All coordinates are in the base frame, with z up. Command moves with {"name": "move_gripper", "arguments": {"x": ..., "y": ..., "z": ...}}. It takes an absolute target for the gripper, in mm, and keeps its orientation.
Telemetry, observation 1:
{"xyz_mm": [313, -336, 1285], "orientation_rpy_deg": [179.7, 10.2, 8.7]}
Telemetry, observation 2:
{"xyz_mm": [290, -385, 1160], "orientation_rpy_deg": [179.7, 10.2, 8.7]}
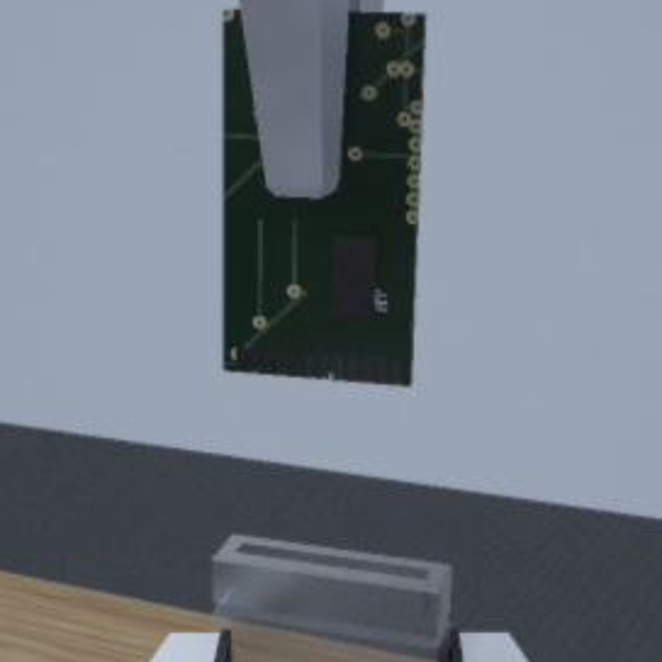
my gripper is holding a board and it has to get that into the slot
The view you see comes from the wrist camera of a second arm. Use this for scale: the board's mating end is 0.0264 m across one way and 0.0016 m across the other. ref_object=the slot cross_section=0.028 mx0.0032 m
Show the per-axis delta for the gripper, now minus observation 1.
[-23, -49, -125]
